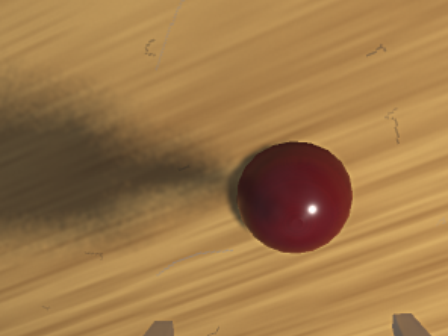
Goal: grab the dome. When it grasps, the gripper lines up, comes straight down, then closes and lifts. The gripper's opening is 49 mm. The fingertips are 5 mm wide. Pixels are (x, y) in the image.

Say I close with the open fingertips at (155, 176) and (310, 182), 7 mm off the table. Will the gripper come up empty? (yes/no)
yes
